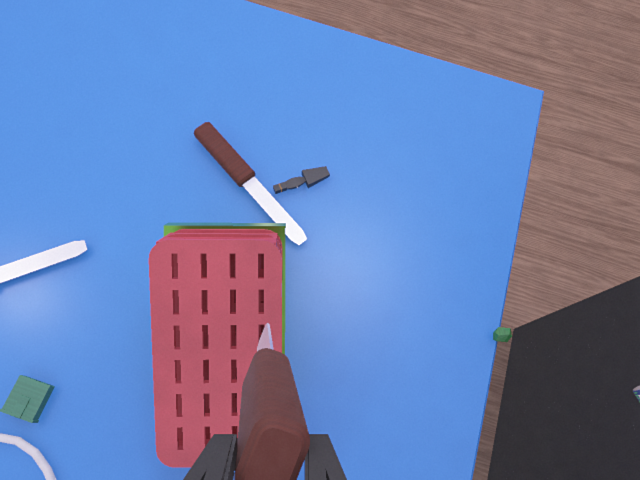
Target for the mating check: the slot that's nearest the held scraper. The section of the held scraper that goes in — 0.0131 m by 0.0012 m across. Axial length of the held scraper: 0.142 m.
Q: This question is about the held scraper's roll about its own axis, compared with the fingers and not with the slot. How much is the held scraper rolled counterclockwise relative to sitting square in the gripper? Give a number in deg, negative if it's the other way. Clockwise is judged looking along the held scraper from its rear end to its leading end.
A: -21
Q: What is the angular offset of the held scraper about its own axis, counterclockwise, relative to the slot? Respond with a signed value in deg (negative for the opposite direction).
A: -22
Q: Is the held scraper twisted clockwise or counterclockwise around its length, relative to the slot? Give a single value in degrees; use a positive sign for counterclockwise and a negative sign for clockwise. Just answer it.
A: -22
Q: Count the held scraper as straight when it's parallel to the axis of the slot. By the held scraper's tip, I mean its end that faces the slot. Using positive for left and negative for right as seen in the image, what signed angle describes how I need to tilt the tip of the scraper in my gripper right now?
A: -2°
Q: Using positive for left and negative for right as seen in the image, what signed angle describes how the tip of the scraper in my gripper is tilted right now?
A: 2°
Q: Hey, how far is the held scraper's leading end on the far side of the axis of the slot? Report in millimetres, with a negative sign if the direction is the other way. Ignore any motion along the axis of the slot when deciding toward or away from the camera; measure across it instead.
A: -3
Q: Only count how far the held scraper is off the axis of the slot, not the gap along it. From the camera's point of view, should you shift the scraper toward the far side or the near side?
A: The far side
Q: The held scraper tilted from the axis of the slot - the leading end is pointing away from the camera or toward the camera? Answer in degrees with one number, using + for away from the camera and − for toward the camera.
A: +9
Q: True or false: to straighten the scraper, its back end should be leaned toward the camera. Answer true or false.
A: false
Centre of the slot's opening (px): [261, 301]
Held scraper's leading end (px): [262, 333]
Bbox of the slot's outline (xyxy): [258, 289, 264, 314]
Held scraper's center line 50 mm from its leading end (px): [264, 357]
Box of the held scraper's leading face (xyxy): [259, 324, 266, 341]
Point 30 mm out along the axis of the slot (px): [258, 316]
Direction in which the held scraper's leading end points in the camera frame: [-0.14, -0.01, 0.99]
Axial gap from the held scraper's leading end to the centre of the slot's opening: 64 mm
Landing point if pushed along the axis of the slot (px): [267, 297]
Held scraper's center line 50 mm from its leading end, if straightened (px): [257, 376]
